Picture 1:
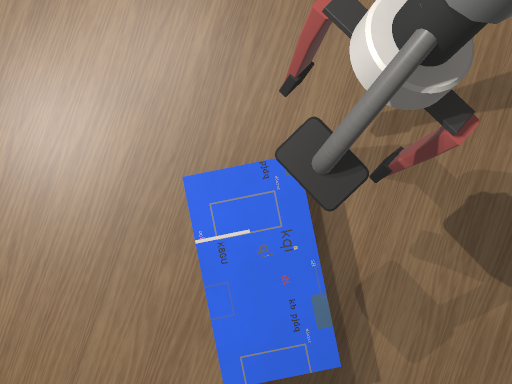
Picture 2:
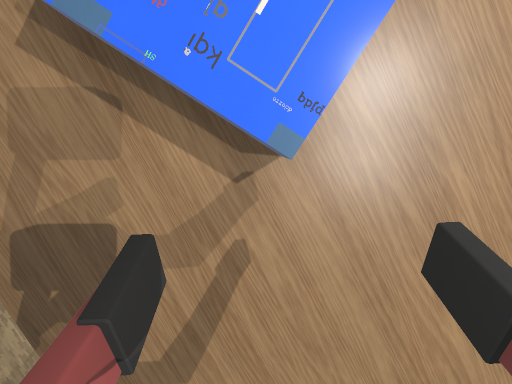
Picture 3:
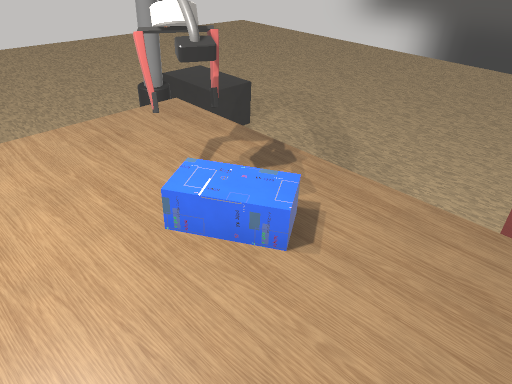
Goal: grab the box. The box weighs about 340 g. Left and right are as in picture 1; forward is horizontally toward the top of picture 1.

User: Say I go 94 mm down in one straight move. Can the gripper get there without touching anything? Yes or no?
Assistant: Yes
